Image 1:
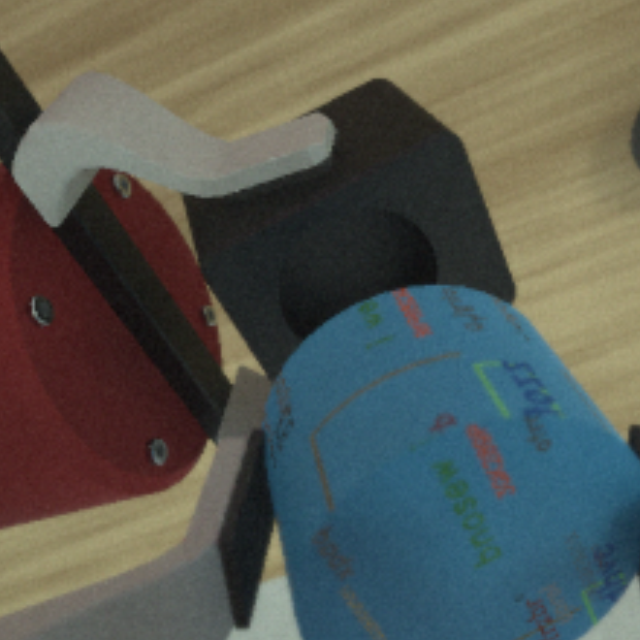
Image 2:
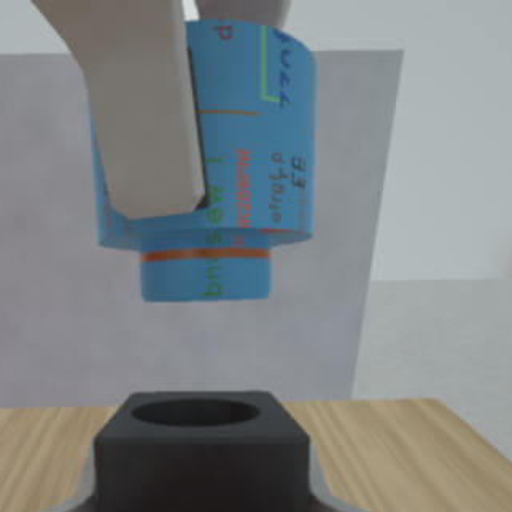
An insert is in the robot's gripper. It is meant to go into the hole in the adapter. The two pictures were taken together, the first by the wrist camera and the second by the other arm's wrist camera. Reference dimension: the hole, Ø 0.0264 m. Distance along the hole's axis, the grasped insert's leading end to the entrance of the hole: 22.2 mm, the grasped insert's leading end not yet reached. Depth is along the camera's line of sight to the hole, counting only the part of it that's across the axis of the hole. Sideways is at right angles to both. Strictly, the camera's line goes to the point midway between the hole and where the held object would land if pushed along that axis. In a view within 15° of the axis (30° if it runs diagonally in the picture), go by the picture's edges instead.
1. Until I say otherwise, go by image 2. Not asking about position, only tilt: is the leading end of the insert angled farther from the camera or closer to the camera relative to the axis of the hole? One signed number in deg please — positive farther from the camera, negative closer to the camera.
+3

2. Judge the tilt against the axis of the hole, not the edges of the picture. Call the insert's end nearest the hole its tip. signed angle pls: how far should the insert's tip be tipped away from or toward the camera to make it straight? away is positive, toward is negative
-3°

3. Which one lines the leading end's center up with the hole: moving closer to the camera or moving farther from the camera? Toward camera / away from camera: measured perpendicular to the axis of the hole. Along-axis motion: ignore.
farther

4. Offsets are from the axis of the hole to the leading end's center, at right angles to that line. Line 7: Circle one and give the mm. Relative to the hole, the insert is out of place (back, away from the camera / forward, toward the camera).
Forward, toward the camera, 2.4 mm
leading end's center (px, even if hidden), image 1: x=393, y=375
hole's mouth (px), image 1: x=360, y=285
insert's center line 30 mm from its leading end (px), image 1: x=462, y=524
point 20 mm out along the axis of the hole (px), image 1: x=398, y=348
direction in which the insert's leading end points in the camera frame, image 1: [-0.28, -0.50, 0.82]
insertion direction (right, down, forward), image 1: [-0.33, -0.48, 0.81]
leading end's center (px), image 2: x=205, y=299
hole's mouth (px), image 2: x=195, y=410
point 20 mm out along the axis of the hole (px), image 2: x=194, y=311
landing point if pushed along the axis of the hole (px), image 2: x=206, y=413
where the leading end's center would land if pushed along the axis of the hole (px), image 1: x=352, y=302

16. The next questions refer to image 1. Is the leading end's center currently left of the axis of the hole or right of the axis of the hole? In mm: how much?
left, 2.4 mm

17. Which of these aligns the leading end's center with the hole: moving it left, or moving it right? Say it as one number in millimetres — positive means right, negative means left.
+2.4
